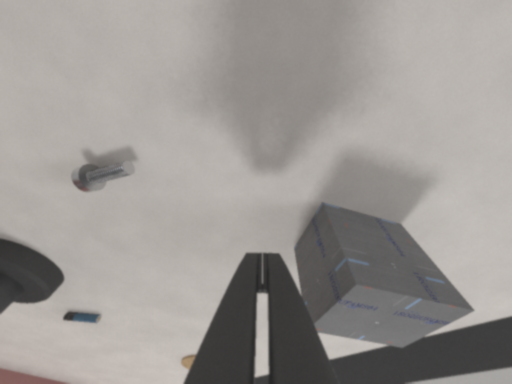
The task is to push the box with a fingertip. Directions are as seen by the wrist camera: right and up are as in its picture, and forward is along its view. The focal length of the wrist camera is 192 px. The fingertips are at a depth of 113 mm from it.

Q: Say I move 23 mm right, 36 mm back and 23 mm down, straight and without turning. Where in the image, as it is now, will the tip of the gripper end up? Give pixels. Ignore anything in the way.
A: [324, 340]

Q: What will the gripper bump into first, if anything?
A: Nothing

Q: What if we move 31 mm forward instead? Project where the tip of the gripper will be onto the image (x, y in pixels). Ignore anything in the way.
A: [261, 241]
